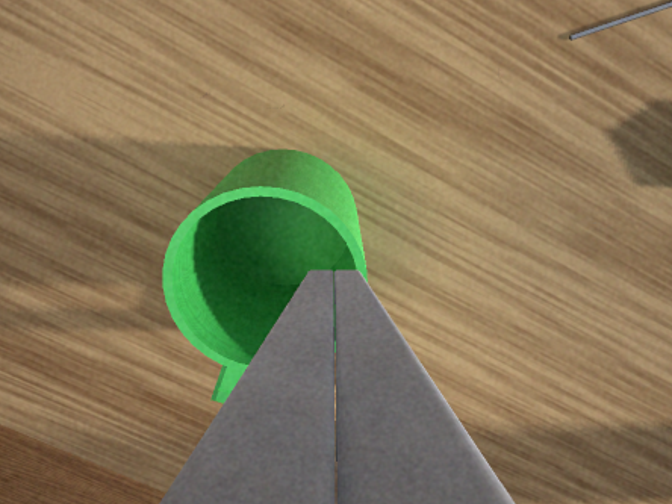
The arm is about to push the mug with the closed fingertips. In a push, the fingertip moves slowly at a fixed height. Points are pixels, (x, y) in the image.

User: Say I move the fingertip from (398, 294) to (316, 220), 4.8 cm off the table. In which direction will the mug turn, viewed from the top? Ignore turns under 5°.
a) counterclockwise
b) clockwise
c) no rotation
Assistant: a
